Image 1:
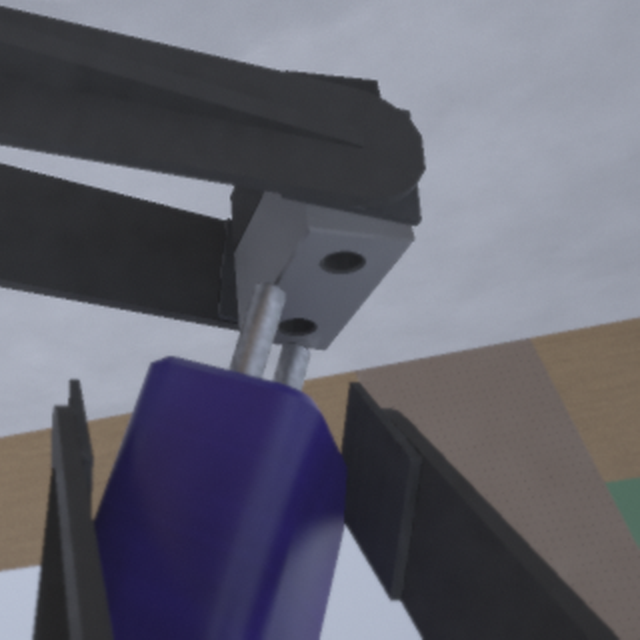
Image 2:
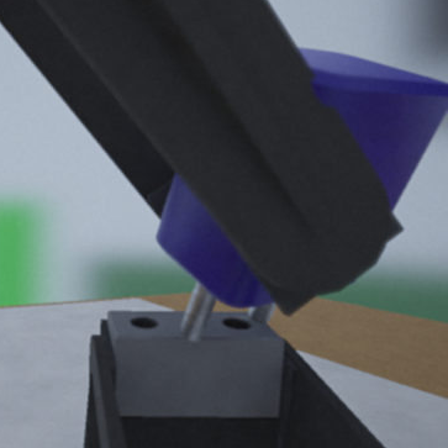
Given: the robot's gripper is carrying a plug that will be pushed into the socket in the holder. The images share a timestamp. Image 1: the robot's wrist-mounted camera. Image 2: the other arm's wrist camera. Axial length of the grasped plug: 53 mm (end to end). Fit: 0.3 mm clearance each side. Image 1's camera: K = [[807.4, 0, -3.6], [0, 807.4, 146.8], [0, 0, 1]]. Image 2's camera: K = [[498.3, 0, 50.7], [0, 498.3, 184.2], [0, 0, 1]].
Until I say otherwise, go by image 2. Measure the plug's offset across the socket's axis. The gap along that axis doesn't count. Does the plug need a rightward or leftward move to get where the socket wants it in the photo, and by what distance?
Leftward, 6.8 mm
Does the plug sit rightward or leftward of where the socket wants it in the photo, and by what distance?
Rightward, 6.8 mm
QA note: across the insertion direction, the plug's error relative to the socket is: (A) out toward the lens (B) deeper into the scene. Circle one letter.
A
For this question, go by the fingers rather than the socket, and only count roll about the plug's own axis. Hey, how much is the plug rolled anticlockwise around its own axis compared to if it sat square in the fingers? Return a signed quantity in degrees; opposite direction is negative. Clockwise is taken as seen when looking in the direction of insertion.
29
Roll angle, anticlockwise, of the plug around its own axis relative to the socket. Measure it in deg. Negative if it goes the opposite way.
28
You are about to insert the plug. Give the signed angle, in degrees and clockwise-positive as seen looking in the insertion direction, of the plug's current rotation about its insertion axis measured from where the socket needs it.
-28°
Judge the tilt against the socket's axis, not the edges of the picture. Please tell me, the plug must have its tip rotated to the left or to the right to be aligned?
To the right.
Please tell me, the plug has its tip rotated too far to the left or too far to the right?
Too far to the left.
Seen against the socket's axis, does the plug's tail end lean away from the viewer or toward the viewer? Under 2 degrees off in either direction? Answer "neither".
toward
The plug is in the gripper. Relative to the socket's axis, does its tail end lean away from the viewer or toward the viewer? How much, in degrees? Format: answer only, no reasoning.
14 degrees toward
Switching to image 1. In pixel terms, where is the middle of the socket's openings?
[318, 297]
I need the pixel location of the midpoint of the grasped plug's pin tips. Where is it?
[284, 319]
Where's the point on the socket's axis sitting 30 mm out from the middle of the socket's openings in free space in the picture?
[350, 519]
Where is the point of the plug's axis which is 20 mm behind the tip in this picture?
[247, 448]
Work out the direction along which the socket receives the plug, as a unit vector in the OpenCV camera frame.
[0.12, -0.77, 0.63]
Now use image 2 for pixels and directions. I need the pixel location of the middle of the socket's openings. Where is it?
[190, 323]
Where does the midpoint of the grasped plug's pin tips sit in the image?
[225, 326]
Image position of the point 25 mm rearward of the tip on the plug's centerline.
[271, 218]
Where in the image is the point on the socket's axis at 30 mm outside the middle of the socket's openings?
[197, 178]
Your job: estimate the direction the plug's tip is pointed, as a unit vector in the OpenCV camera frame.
[-0.18, 0.89, 0.42]
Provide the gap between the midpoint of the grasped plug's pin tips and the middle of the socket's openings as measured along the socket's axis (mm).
0.8
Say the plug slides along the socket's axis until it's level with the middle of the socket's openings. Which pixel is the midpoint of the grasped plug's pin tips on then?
[225, 329]
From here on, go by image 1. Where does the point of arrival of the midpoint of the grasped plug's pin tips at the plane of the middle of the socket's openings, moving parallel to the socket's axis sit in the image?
[284, 314]
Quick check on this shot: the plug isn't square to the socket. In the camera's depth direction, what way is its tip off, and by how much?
Toward the camera, 3°
